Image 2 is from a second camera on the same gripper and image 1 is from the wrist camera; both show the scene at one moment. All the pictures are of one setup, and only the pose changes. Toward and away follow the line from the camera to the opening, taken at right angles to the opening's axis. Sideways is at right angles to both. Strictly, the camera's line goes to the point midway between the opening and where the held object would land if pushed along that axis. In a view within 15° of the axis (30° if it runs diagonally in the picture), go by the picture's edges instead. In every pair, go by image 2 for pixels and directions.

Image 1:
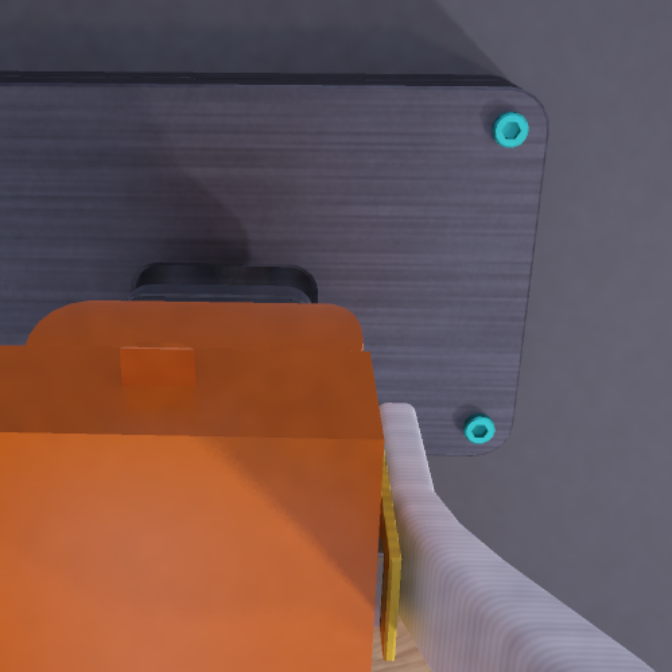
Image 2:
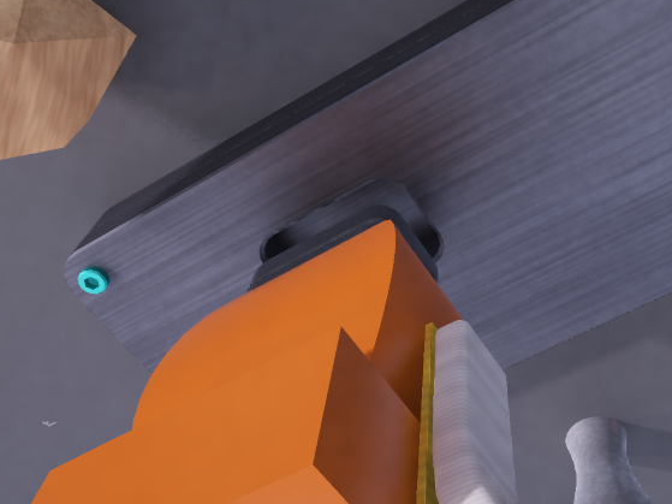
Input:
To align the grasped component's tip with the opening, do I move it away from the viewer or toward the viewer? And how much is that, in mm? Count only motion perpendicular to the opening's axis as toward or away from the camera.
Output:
0.0 mm

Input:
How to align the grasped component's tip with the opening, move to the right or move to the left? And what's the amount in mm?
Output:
0.0 mm

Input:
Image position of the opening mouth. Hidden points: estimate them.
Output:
(351, 250)

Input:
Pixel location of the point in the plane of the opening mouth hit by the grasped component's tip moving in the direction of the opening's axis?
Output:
(351, 250)

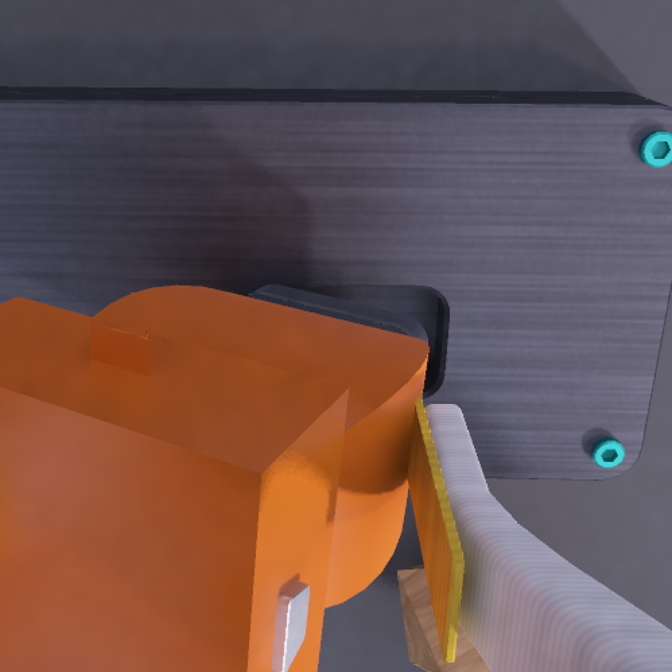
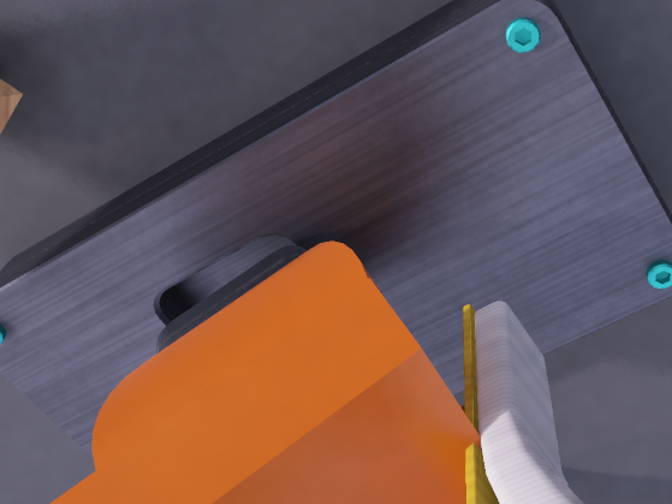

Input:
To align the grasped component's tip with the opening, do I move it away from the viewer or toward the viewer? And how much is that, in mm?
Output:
1.4 mm away

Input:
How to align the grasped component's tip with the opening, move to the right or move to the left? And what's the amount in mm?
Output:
2.1 mm left

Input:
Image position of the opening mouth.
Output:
(245, 303)

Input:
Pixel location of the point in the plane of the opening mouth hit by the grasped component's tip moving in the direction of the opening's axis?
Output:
(260, 301)

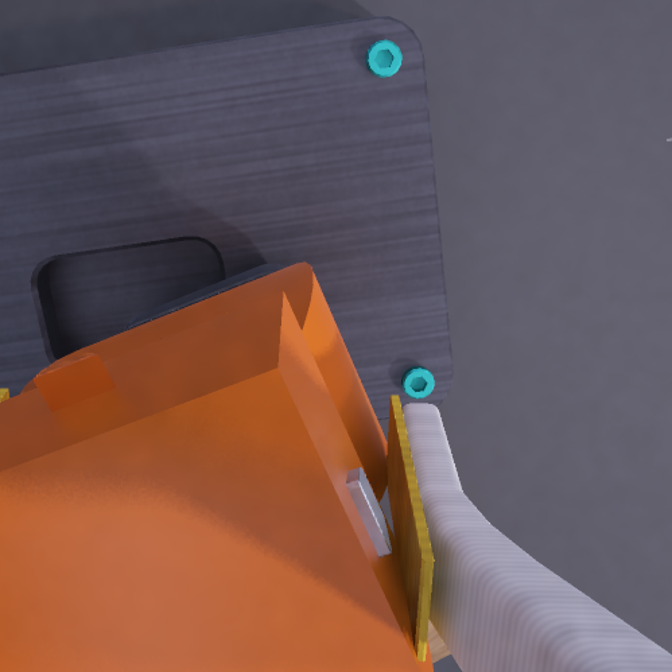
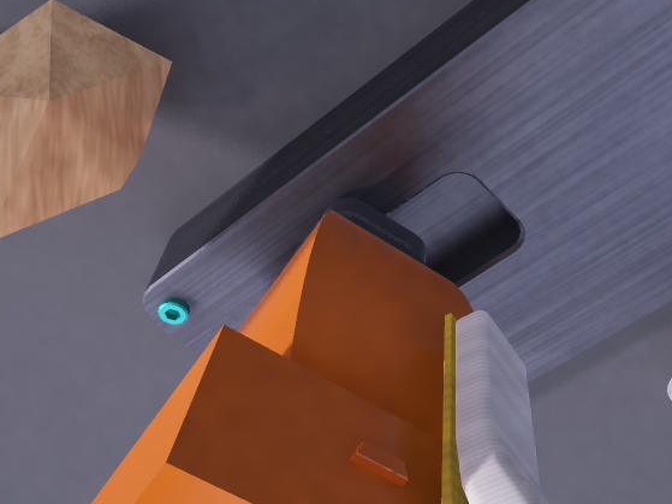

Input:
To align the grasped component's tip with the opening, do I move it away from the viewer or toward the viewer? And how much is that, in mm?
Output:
4.8 mm toward

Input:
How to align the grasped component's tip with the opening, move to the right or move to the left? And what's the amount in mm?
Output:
12.9 mm right

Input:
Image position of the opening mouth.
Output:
(429, 248)

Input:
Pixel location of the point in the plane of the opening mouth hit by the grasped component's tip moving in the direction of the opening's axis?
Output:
(344, 266)

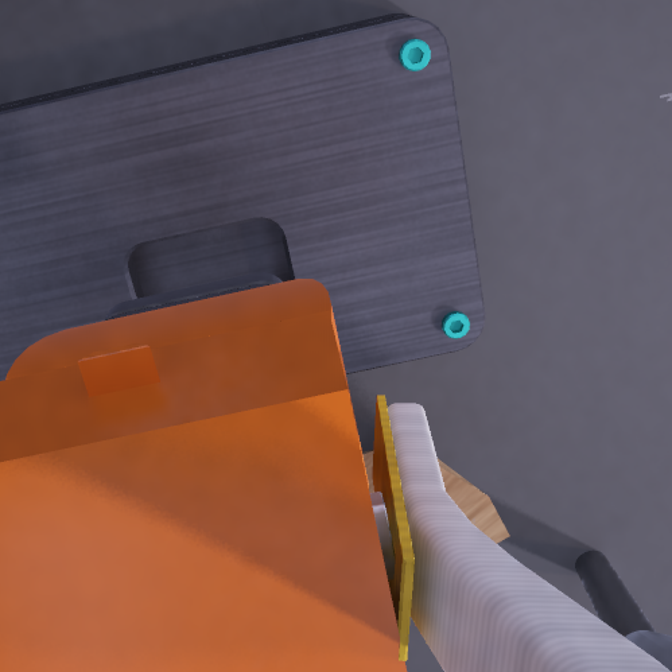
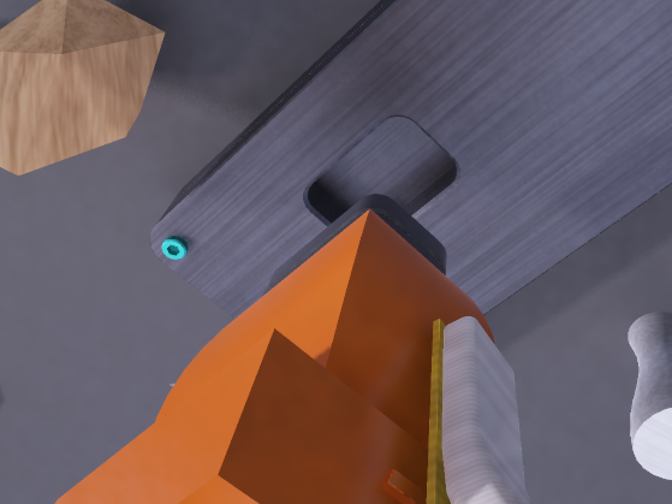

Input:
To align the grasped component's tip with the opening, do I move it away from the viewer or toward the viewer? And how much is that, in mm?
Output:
0.0 mm

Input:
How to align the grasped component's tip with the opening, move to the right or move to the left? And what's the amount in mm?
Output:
0.1 mm right

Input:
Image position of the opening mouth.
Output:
(380, 185)

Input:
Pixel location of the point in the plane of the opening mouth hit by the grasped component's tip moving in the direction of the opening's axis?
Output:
(380, 185)

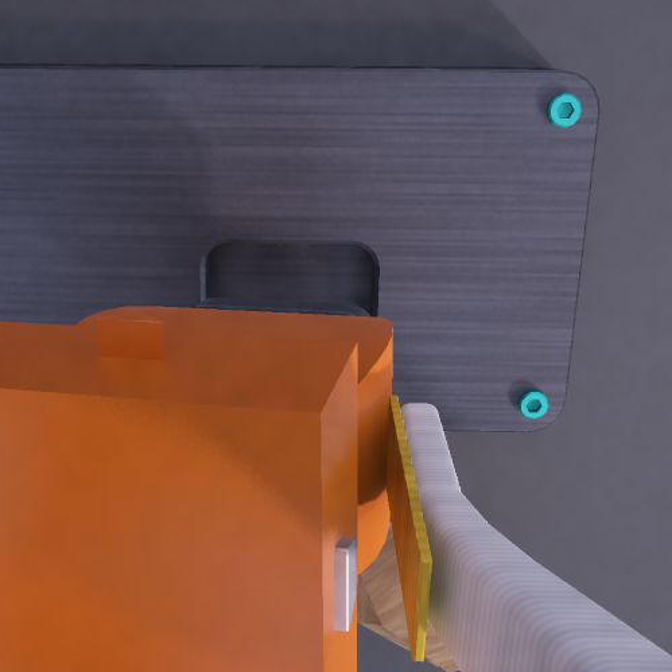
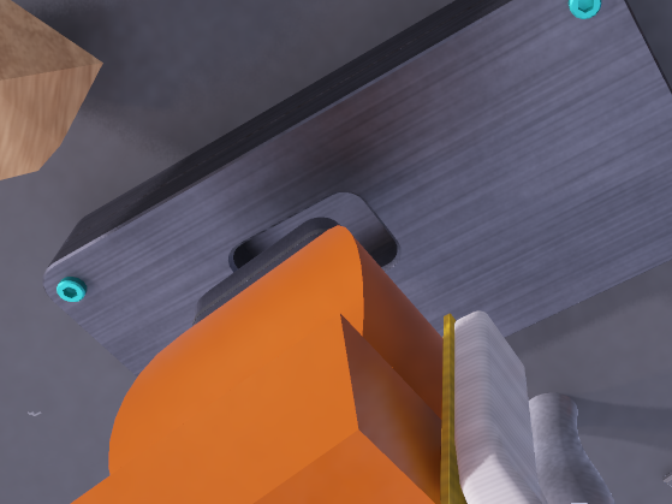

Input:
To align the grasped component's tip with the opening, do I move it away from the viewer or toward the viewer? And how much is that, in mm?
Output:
3.4 mm away

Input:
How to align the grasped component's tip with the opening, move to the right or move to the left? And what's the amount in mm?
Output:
2.9 mm right

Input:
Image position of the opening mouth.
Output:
(315, 256)

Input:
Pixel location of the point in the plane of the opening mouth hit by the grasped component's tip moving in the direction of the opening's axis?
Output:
(301, 238)

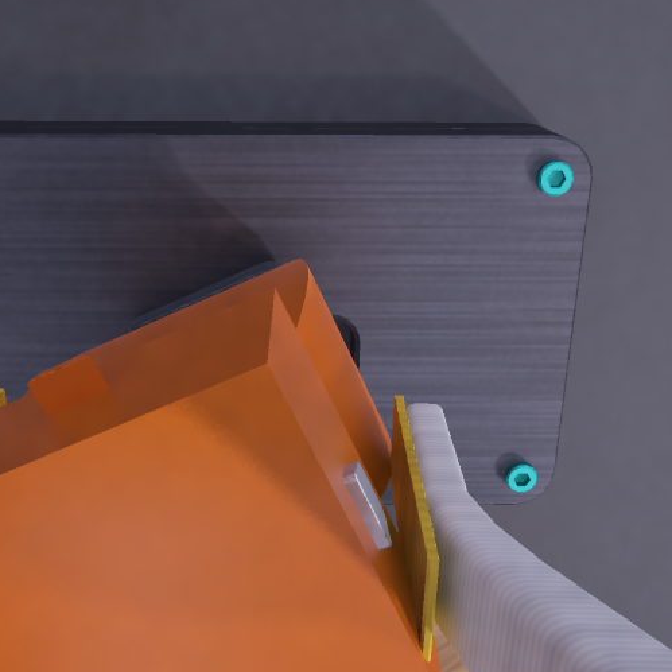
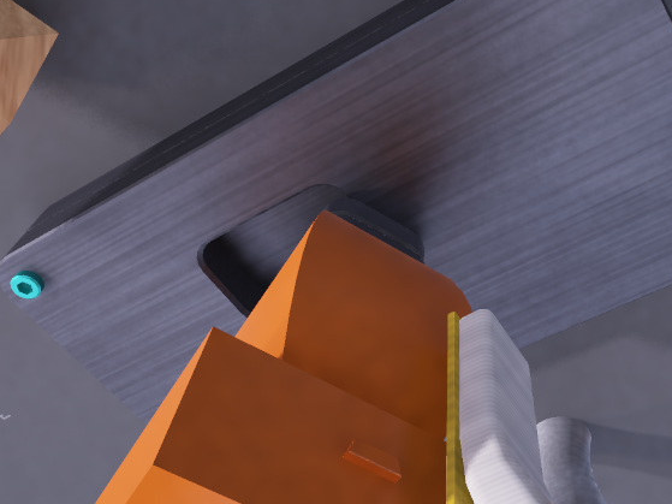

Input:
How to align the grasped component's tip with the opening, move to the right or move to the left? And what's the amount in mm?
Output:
8.0 mm left

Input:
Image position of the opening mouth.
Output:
(292, 257)

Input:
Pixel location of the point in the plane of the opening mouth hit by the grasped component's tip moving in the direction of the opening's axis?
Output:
(343, 269)
